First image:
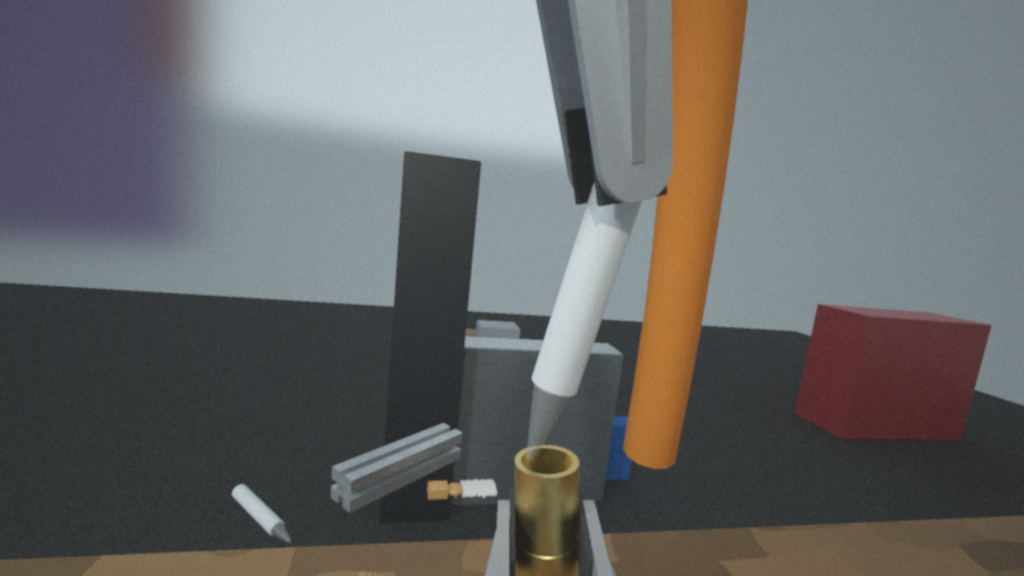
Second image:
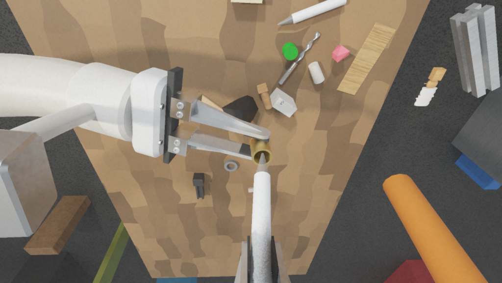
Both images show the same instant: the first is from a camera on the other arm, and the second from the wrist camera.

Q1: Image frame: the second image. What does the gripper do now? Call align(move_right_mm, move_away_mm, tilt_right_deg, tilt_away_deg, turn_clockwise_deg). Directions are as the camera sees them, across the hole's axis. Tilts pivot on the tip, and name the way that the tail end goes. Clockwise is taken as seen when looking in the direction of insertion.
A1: align(-0.9, 4.5, 10, -13, 0)
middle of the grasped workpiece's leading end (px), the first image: (530, 457)
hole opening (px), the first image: (546, 460)
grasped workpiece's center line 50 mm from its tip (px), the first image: (589, 277)
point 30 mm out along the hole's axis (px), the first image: (548, 350)
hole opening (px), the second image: (262, 157)
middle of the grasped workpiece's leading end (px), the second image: (262, 153)
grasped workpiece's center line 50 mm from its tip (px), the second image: (261, 214)
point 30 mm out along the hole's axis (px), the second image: (267, 183)
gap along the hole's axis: 1.3 mm
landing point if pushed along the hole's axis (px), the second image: (262, 152)
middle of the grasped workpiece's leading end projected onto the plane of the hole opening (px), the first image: (530, 462)
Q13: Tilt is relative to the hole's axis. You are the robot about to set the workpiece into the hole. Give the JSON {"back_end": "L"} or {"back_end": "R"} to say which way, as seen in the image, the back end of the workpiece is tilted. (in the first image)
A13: {"back_end": "R"}
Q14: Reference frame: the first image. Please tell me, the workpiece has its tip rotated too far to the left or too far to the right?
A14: Too far to the left.
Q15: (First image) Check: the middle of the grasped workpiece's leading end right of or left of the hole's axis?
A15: left
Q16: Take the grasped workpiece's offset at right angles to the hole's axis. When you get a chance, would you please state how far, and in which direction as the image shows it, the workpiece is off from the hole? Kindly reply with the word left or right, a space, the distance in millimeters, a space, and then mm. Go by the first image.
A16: left 4.4 mm
